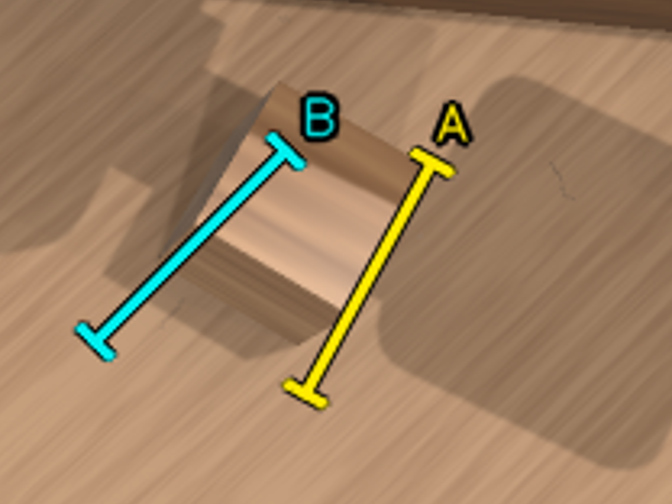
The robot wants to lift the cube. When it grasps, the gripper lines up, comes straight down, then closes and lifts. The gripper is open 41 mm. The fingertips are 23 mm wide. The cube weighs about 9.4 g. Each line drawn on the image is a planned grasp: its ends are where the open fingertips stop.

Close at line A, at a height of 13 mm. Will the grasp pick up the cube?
Yes
